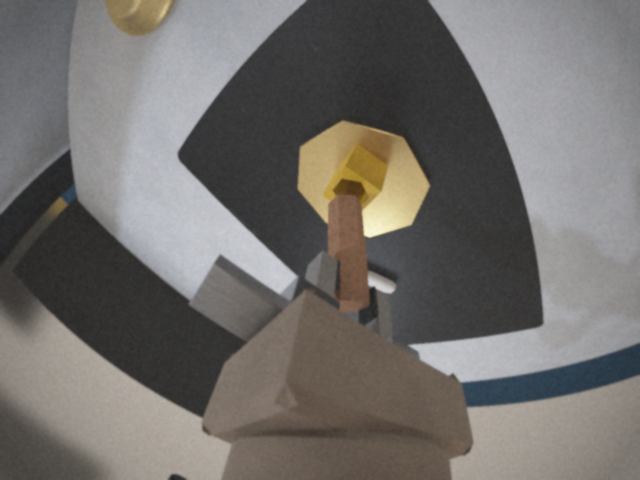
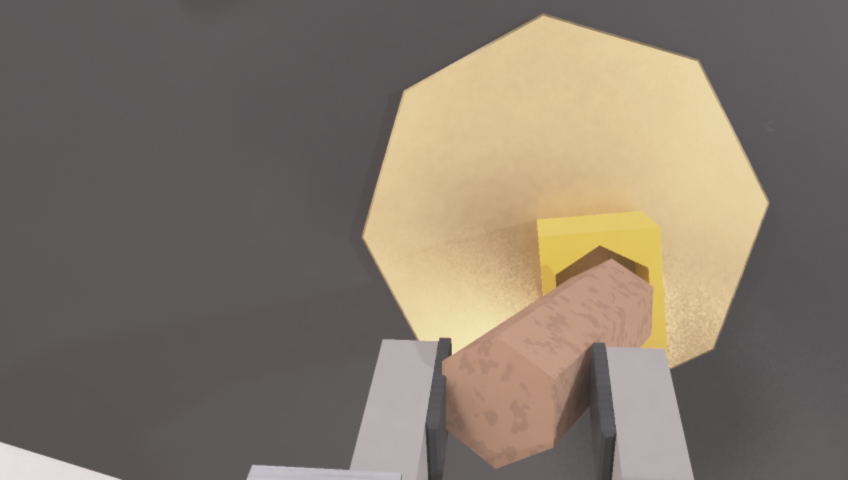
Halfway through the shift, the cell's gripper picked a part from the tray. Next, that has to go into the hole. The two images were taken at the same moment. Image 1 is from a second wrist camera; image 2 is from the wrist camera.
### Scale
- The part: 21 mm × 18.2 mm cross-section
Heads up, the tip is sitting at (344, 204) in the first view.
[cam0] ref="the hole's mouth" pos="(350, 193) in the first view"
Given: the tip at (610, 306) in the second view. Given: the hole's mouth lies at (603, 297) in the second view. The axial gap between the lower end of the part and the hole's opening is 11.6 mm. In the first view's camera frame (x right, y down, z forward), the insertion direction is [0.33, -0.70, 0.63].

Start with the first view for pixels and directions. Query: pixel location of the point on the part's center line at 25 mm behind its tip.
(346, 239)

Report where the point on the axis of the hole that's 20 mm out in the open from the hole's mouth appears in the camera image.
(342, 213)

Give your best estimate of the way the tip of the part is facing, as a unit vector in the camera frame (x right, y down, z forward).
[0.01, -0.85, 0.53]

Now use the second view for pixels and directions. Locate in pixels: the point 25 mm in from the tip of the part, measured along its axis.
(574, 336)

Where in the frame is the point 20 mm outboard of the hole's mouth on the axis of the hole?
(612, 317)

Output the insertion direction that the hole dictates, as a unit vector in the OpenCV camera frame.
[0.12, -0.15, 0.98]

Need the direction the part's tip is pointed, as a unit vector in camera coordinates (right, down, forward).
[0.46, -0.16, 0.87]

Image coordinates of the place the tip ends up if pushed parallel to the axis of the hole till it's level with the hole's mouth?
(605, 294)

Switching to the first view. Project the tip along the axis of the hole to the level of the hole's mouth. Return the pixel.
(349, 193)

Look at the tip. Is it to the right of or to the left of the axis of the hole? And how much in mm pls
1 mm left

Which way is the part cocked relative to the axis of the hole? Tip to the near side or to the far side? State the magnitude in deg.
6° to the near side

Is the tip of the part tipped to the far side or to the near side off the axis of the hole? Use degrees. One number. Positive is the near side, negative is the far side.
6

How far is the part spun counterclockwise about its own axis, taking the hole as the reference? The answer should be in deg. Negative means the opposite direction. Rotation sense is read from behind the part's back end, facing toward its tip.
-6

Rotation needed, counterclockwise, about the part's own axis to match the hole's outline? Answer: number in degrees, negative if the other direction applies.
6

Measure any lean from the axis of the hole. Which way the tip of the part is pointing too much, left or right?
It points too much to the left.

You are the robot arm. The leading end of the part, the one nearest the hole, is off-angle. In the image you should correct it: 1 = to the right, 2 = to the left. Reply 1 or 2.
1

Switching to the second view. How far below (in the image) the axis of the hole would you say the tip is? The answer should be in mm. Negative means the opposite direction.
-1

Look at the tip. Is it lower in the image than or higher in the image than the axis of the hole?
Higher
